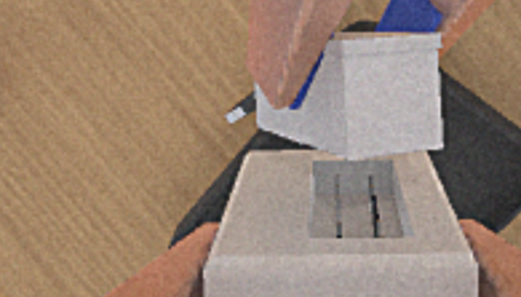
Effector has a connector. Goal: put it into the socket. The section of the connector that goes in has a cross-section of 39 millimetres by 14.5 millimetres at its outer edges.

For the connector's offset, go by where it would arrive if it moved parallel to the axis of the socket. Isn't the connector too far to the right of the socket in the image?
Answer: No
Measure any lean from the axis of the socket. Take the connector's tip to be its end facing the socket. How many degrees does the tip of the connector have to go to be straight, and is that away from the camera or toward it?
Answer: 5.2°, away from the camera
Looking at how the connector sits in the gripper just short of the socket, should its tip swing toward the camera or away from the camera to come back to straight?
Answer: Its tip should swing 5.2° away from the camera.
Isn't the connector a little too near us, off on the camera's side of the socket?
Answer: Yes
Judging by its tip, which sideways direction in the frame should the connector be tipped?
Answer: Left
